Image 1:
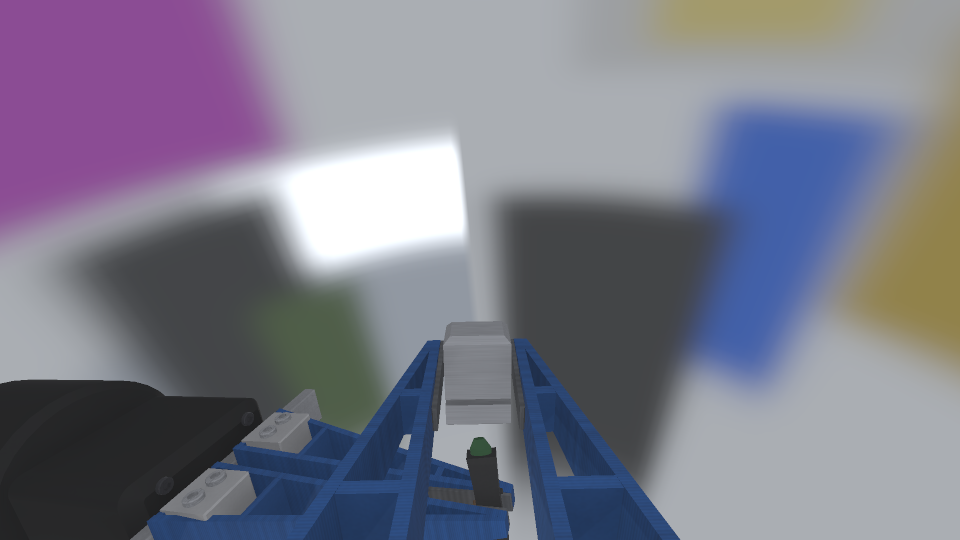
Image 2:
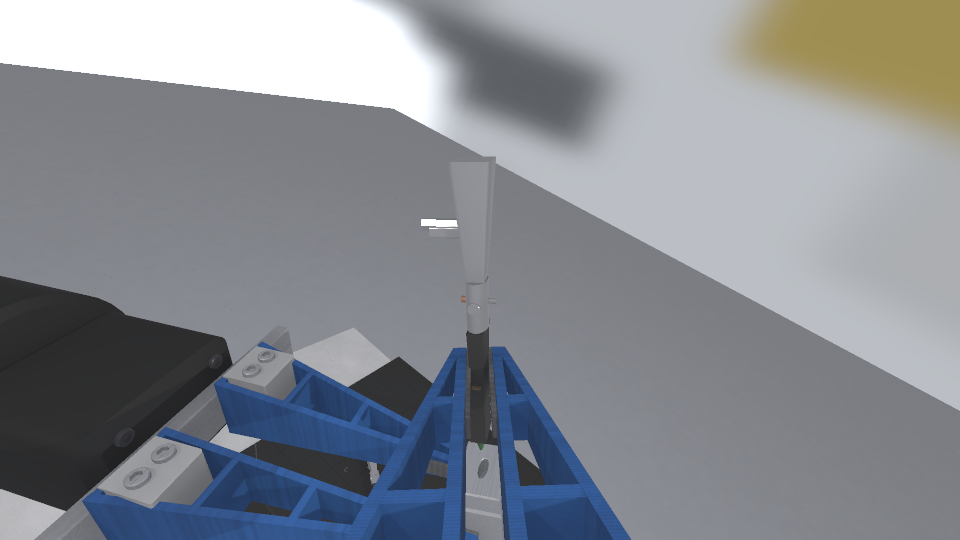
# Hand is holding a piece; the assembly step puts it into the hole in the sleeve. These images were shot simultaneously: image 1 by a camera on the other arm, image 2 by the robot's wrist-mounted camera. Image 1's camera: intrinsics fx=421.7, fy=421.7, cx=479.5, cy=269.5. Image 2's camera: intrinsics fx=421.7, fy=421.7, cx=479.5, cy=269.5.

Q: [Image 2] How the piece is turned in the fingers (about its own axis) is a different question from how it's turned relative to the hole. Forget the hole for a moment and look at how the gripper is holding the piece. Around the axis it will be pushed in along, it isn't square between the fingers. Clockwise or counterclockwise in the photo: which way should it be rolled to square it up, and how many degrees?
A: counterclockwise, 12 degrees
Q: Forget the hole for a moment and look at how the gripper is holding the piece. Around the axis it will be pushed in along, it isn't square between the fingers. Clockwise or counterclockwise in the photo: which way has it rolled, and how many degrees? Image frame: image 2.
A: clockwise, 12 degrees
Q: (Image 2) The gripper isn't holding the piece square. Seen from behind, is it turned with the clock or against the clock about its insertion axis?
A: It's turned with the clock.
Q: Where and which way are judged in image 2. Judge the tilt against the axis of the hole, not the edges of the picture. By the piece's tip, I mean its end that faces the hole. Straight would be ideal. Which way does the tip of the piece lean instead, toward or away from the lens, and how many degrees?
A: Toward the lens, 6°
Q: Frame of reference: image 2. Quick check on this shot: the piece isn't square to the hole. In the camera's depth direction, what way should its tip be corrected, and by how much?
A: Away from the camera, 6°
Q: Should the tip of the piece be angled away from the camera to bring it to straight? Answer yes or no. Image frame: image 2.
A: yes
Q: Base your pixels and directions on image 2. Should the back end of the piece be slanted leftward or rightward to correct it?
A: It should be slanted leftward.
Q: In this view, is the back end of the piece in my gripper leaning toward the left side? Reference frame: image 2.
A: No
